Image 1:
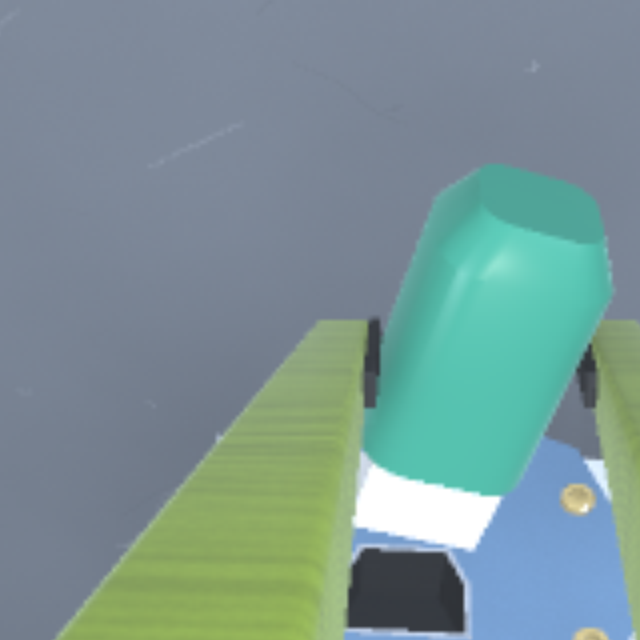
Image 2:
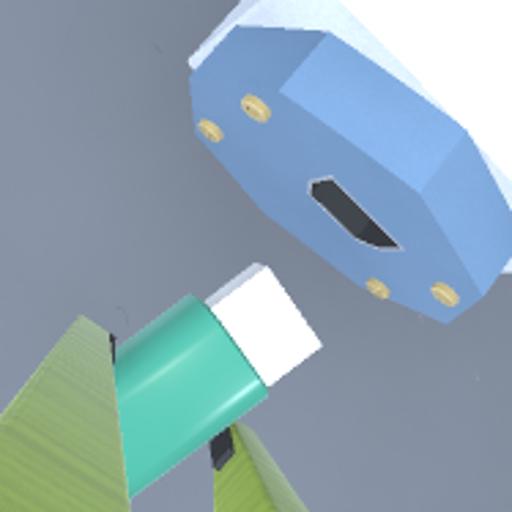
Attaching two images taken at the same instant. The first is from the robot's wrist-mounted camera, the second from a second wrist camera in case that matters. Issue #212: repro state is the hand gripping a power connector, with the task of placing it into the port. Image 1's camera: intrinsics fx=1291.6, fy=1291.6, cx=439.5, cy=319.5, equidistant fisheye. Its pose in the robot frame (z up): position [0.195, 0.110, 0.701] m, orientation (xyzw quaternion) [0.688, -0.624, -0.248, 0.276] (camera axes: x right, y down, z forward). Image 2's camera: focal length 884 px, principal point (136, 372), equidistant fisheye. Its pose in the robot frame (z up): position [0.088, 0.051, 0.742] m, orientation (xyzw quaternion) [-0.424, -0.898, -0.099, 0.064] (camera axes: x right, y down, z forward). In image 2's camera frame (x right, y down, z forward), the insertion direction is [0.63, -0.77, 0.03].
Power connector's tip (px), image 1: (410, 502)
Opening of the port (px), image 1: (404, 589)
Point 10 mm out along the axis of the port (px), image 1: (409, 550)
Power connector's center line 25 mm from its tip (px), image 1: (470, 366)
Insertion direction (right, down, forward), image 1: [-0.10, 0.72, 0.69]
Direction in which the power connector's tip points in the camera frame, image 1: [-0.31, 0.76, 0.56]
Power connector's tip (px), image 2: (284, 300)
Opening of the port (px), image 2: (349, 215)
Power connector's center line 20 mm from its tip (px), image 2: (197, 367)
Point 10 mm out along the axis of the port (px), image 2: (317, 255)
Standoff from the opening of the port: 20.4 mm
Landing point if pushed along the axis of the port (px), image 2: (350, 217)
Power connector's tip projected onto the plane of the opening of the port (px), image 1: (399, 586)

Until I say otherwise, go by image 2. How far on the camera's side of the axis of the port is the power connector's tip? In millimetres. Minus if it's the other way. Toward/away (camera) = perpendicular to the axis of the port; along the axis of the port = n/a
-0.8

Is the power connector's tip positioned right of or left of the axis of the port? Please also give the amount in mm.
0.5 mm right

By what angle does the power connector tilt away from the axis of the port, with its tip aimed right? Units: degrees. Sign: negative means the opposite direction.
14

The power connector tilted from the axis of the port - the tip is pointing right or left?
Right

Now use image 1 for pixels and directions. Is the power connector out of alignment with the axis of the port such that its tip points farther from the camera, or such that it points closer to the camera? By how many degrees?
8° closer
